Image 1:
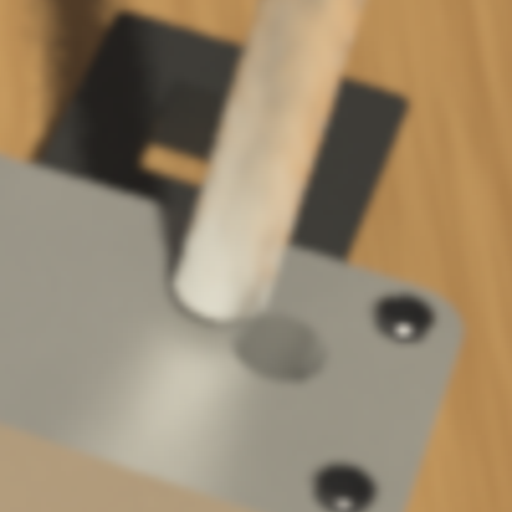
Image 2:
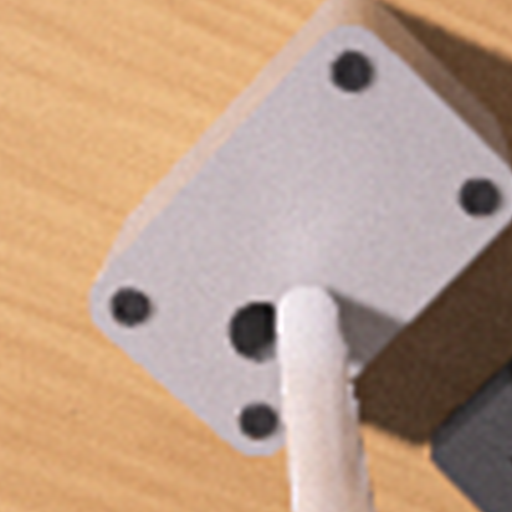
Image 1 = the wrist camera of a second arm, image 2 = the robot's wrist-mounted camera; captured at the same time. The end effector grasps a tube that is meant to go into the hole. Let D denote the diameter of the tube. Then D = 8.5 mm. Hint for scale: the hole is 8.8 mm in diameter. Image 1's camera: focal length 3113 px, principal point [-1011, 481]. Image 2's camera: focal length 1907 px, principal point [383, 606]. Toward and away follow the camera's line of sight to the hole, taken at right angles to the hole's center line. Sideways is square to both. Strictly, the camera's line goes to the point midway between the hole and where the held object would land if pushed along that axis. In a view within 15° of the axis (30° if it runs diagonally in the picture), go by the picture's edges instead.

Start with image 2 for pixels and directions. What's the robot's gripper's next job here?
Swing the tube's tail end 4° left, pivoting on its tip. Move the tube 0.6 cm left and 0.4 cm farther from the camera. Then push it straight in.

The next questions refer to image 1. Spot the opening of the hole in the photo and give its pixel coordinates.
[278, 347]

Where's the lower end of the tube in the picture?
[221, 289]

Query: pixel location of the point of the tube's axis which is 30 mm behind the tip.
[297, 44]

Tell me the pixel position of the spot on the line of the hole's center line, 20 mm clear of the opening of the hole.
[340, 199]

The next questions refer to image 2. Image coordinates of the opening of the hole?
[259, 332]

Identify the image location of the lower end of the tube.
[307, 316]

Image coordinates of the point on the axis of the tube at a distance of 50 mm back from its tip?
[324, 441]

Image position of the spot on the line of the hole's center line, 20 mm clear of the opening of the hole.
[251, 377]

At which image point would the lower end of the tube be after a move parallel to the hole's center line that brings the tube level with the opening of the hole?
[307, 311]

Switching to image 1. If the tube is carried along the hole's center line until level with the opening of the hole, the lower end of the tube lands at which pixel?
[215, 305]

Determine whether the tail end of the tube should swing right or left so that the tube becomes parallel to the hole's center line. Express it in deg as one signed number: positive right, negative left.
3
